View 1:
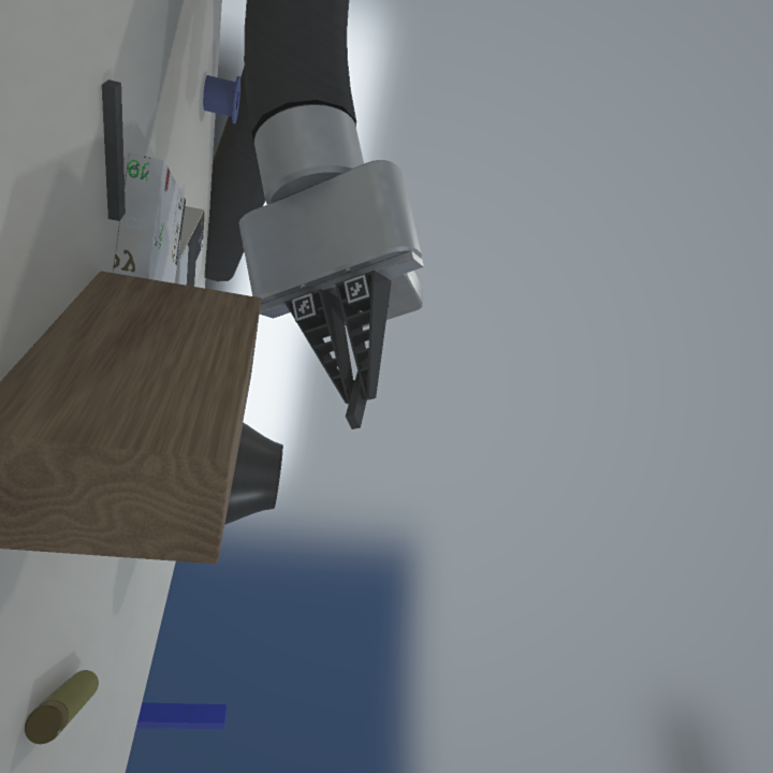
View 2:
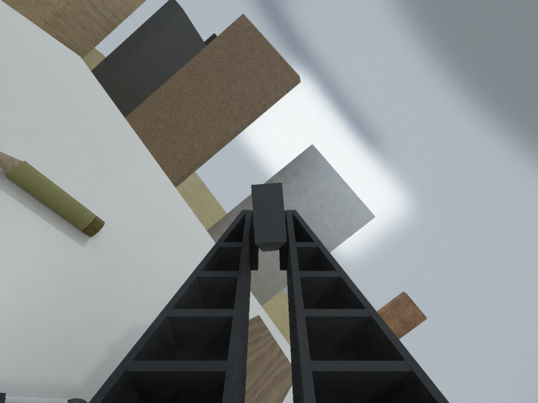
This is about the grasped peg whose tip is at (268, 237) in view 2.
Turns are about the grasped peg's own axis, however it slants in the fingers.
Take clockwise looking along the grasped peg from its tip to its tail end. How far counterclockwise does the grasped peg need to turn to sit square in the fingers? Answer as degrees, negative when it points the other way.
4
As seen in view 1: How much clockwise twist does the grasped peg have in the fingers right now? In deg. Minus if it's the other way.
4
